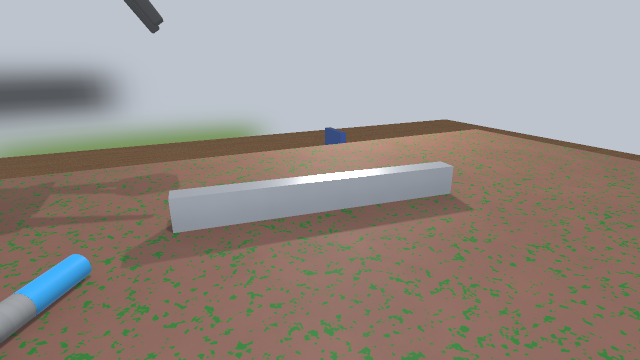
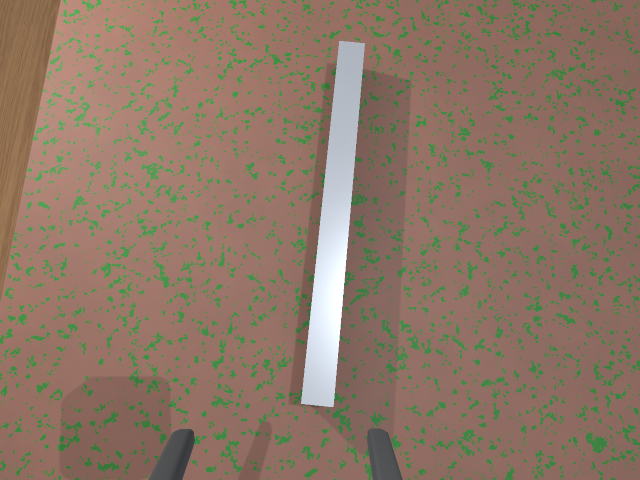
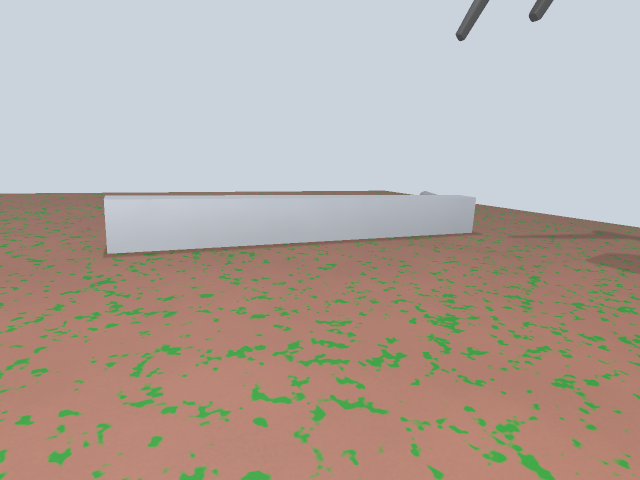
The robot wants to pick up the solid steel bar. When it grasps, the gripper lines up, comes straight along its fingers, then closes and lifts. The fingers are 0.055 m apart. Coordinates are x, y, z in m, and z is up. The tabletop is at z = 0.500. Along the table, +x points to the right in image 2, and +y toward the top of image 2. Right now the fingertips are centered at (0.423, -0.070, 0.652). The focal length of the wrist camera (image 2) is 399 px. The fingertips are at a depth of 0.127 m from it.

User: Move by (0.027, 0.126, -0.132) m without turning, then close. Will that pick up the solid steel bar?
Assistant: Yes.
